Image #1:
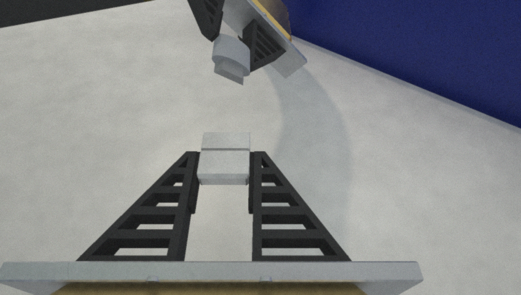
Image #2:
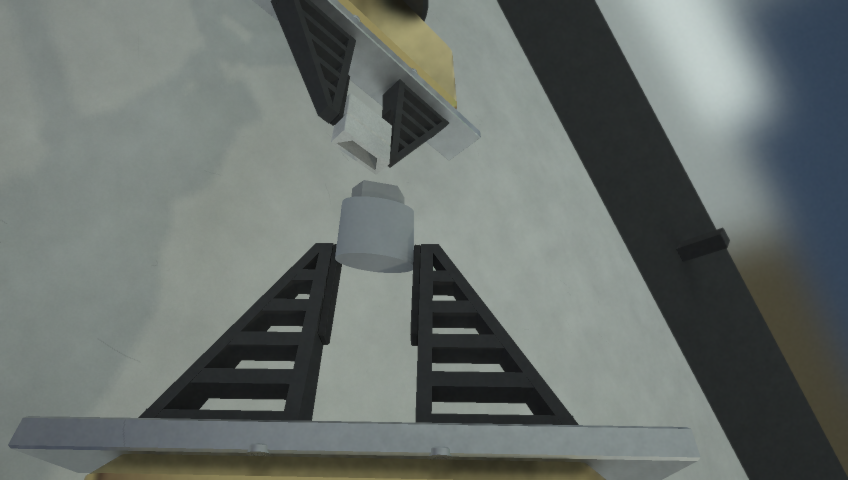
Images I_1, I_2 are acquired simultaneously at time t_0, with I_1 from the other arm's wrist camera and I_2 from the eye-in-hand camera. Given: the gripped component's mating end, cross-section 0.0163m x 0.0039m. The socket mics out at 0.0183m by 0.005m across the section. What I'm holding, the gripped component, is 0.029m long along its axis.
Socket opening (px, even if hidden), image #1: (227, 137)
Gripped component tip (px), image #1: (230, 76)
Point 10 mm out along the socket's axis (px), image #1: (229, 122)
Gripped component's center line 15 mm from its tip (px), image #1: (231, 58)
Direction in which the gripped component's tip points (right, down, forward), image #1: [0.02, 0.78, -0.62]
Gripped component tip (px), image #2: (379, 187)
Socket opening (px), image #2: (360, 153)
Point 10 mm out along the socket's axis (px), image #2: (358, 172)
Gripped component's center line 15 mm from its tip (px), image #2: (377, 224)
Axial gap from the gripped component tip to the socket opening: 28.0 mm
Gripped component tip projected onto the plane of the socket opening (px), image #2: (384, 130)
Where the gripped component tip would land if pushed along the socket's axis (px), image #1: (226, 117)
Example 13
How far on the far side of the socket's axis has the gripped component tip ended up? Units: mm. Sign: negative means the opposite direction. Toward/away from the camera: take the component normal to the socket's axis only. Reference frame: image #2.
-11.5
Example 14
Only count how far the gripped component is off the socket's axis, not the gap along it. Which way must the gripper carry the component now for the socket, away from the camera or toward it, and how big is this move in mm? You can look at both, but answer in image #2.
Away from the camera, 11.5 mm.
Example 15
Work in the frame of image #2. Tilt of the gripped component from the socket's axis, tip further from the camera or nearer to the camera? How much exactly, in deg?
1° nearer
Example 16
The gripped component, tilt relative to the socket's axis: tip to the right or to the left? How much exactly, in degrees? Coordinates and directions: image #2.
1° left
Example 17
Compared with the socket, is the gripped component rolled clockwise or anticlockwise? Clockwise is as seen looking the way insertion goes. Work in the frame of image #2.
Anticlockwise
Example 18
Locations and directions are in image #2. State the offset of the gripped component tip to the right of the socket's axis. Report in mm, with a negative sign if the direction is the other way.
7.4
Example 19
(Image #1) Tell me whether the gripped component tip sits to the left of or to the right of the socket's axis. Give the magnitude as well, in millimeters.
1.4 mm left
